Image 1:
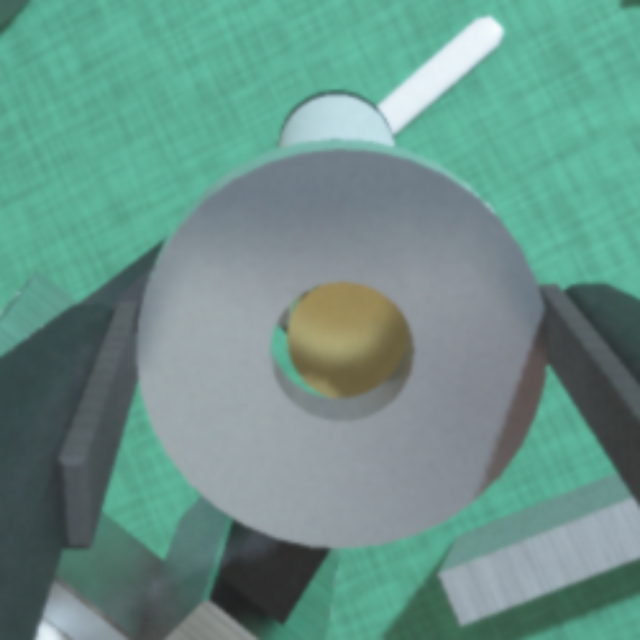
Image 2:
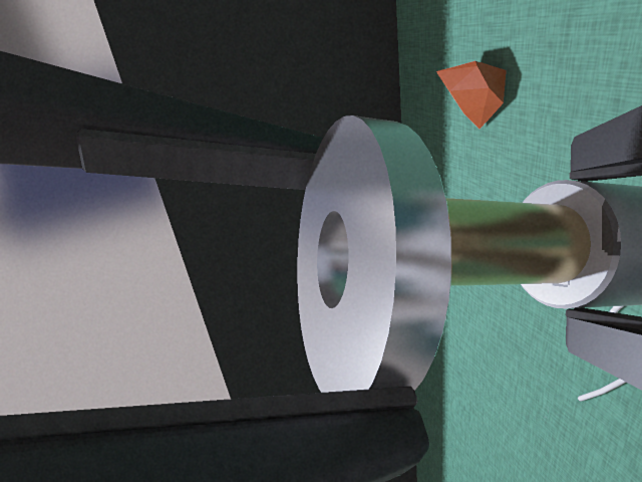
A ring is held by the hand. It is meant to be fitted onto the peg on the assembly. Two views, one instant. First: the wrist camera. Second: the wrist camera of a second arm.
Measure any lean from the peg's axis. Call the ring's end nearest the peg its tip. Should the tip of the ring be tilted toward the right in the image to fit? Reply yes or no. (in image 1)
yes
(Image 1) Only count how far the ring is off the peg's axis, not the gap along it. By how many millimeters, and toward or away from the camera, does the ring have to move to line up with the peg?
2.8 mm away from the camera.
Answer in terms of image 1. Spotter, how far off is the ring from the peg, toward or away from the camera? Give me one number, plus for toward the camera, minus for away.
+2.8 mm
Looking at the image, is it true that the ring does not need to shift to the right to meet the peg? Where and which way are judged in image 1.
No
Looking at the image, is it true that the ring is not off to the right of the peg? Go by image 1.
Yes
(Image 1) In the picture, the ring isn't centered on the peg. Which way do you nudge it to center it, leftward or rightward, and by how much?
Rightward, 1.1 mm
